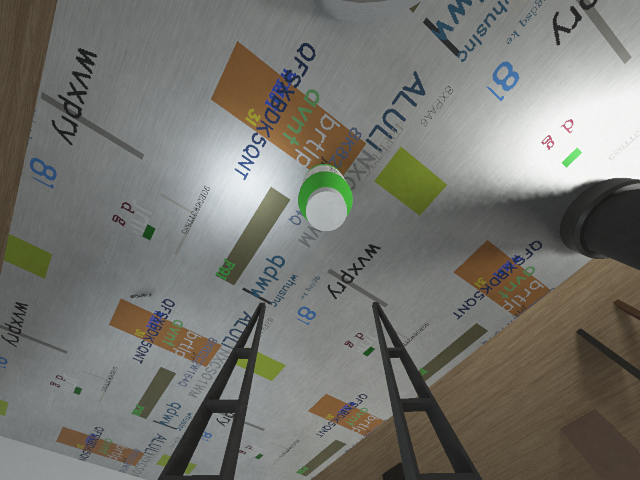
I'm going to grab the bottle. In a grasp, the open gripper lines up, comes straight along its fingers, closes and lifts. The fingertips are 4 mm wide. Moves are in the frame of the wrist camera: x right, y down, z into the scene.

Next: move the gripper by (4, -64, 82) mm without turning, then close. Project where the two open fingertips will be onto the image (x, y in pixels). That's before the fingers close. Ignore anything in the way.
(290, 213) and (358, 212)

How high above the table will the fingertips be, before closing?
43 mm

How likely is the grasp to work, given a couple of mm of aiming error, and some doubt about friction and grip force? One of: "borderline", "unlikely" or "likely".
unlikely
